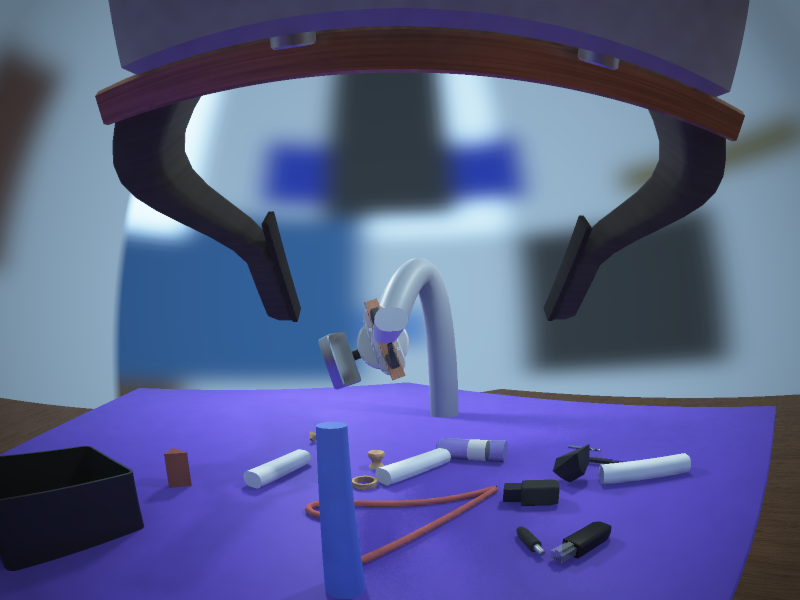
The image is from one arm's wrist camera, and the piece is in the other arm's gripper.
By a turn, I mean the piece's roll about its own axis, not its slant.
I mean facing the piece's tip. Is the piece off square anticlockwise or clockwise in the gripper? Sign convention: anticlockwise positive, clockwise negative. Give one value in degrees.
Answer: -18.4

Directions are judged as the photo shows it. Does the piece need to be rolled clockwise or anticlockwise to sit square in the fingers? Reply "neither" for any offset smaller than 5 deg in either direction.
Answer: anticlockwise

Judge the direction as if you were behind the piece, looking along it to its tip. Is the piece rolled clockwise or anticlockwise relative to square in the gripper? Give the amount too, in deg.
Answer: 18.4 deg anticlockwise
